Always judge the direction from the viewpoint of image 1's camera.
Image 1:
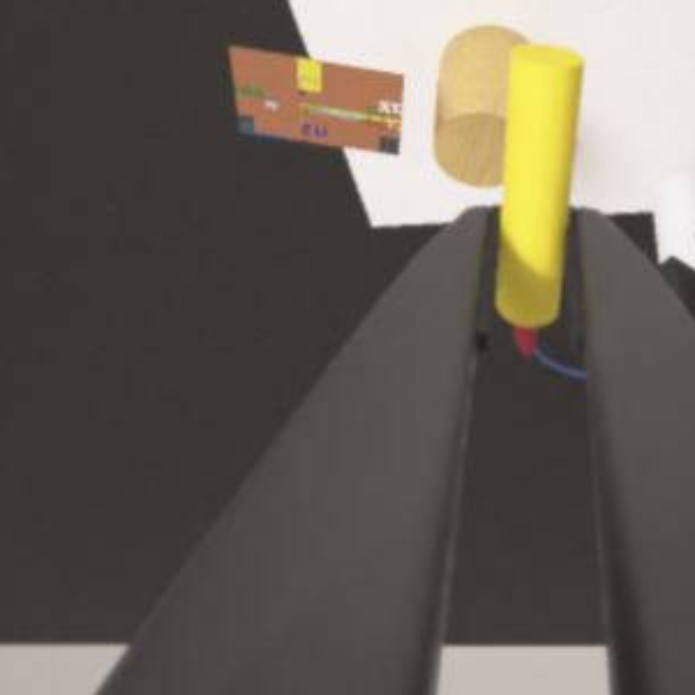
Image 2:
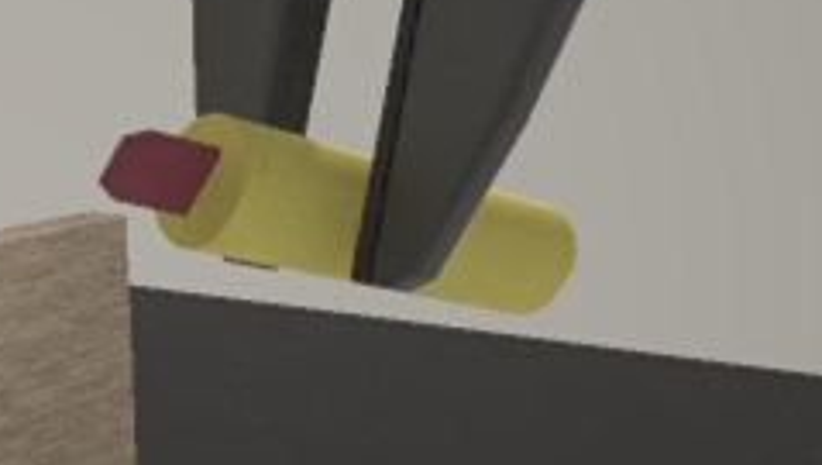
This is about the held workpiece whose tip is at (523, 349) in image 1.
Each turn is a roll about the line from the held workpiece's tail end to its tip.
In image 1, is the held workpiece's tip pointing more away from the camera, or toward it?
away
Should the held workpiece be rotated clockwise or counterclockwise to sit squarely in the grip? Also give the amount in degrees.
clockwise, 28°
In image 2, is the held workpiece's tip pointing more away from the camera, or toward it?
toward
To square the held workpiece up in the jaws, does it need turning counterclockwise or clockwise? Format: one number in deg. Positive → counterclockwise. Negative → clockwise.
-28
